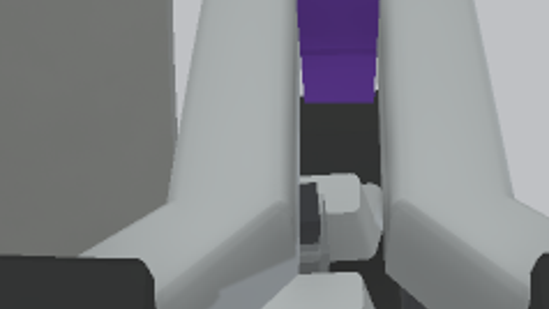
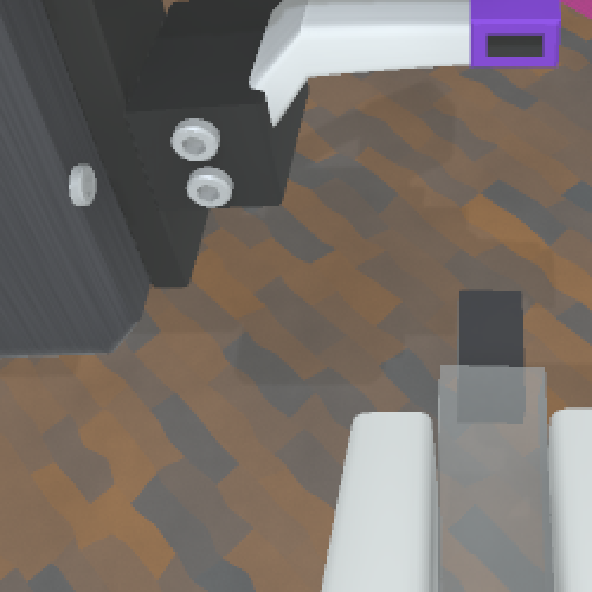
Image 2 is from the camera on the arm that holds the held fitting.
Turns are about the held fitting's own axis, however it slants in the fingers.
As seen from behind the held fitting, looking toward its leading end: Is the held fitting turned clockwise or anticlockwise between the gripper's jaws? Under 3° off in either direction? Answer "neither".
clockwise
